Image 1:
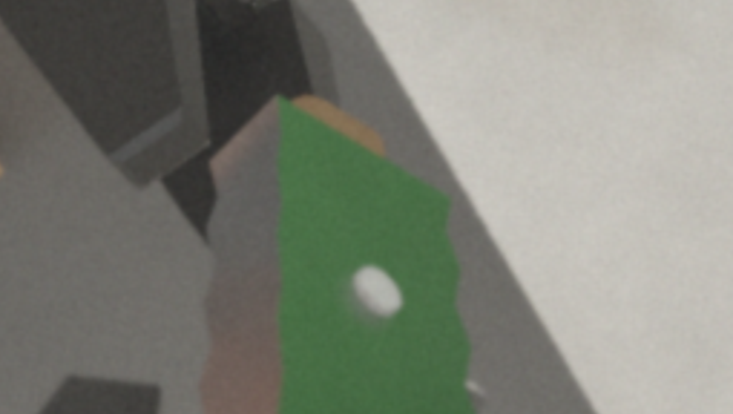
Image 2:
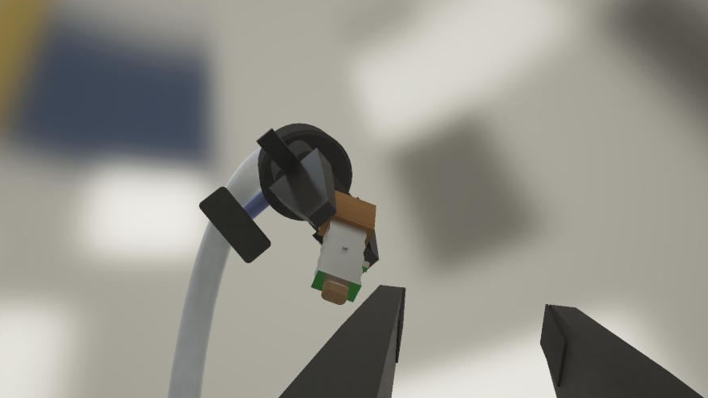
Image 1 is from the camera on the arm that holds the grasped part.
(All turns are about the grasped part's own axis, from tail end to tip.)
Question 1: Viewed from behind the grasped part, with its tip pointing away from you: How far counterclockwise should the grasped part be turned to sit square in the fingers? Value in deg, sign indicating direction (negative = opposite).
+32
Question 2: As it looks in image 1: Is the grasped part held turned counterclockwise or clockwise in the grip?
Clockwise
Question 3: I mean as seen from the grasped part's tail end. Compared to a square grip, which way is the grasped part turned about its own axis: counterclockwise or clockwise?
Clockwise
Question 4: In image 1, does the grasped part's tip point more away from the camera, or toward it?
Away
